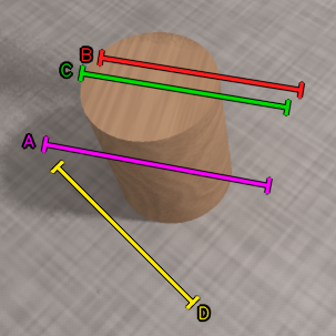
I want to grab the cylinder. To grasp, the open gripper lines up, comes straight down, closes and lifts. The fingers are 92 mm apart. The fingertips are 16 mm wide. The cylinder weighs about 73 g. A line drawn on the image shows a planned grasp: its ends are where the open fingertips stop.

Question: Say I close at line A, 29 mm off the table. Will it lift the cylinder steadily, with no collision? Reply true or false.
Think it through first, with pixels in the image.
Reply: Open fingertips: [45, 144] and [268, 185]
Way in: clear.
The fingers overlap it by 34 mm from their tips.
Width at the pads: 47 mm
Once gripped, the pads press on it about 15° from head-on.
Weight: about 73 g
Center of mass: [164, 133], 14 mm horizontally from the middle of where it's gripped
The pads can hold that.
Answer: true
